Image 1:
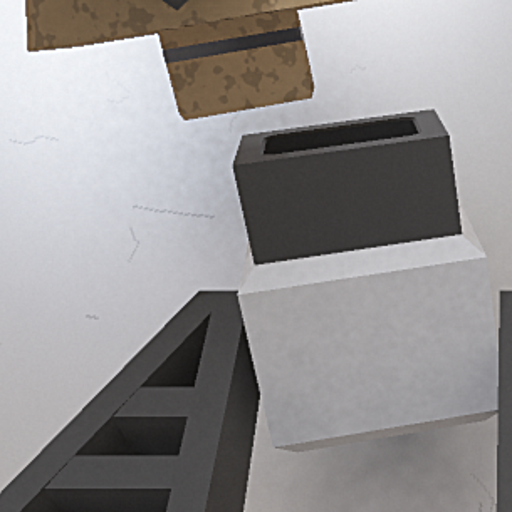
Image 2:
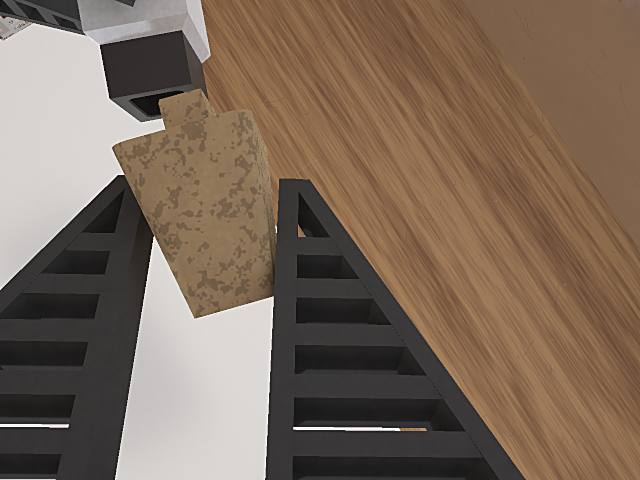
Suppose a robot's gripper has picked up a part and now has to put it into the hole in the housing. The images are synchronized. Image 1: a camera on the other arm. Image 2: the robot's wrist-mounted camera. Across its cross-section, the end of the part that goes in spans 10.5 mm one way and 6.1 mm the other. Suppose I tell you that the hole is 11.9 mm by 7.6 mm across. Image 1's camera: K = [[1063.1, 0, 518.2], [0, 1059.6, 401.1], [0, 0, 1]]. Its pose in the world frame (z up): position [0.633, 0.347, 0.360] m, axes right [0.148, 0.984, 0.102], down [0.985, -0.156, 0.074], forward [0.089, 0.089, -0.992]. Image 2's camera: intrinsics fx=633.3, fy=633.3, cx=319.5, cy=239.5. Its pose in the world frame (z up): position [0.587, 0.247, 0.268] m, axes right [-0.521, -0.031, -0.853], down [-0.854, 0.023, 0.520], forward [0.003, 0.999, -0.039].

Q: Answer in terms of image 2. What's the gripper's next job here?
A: Tilt the part's back end 4.7° left and 3.2° away from the camera, pivoting on its tip. Shift the part 3.3 mm left and 7.4 mm away from the camera. Then slide it straight in.
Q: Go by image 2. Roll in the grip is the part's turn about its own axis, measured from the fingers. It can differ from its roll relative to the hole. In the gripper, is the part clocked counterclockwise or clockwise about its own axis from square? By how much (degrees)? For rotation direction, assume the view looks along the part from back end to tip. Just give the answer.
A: counterclockwise, 2.0°
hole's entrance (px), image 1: (340, 135)
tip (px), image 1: (250, 106)
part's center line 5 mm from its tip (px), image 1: (235, 42)
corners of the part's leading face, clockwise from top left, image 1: (184, 120), (193, 114), (313, 93), (311, 98)
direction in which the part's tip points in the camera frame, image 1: [0.16, 0.92, 0.36]
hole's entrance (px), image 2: (164, 104)
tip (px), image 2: (187, 104)
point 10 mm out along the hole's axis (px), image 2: (176, 169)
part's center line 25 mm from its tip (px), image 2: (234, 275)
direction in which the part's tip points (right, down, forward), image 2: [-0.27, -0.96, 0.06]
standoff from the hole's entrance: 2.3 mm
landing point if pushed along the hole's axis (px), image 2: (184, 87)
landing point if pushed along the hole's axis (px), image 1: (257, 135)
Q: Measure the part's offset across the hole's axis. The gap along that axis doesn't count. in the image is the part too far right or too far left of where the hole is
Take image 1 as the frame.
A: too far left
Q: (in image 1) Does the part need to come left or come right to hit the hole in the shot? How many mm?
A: Right, 6.5 mm
